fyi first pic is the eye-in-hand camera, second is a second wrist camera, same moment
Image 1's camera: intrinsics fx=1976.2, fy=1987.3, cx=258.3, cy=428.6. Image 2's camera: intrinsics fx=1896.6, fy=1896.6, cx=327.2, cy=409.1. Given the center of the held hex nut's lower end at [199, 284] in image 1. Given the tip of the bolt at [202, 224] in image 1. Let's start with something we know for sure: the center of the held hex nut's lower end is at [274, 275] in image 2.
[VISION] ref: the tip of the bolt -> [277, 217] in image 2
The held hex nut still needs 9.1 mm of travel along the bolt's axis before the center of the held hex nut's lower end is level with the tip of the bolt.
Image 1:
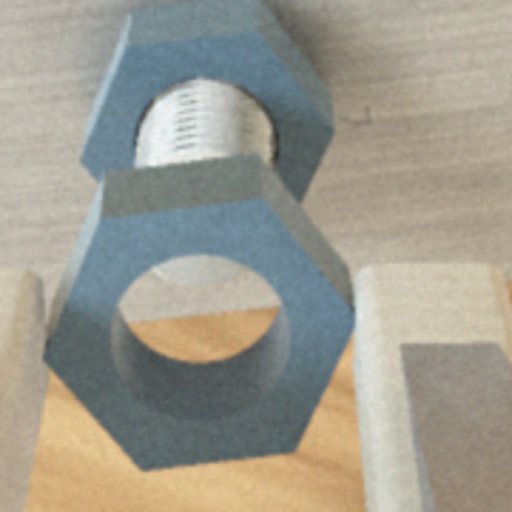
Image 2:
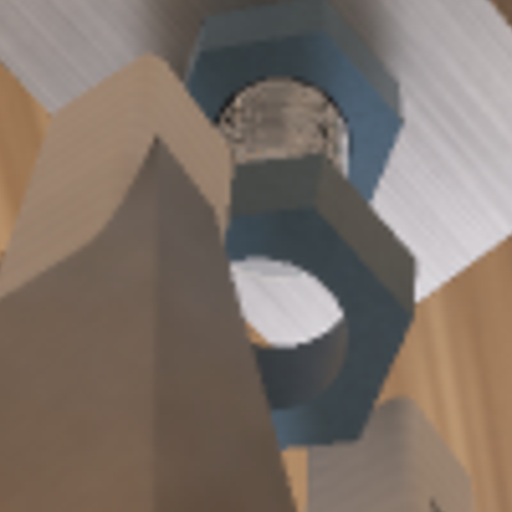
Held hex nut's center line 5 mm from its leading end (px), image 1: [199, 316]
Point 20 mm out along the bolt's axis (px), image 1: [194, 367]
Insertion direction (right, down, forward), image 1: [0.00, -0.49, 0.87]
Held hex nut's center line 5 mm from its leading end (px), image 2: [267, 310]
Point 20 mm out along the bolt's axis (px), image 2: [270, 354]
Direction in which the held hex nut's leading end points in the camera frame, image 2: [0.07, -0.50, 0.86]
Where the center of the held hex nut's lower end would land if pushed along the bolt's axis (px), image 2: [277, 217]
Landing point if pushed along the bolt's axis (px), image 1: [202, 224]
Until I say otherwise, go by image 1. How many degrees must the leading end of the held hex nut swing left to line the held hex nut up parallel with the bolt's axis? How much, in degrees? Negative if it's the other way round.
-2
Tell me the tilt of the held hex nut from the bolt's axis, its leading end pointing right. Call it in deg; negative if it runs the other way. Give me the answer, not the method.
-2
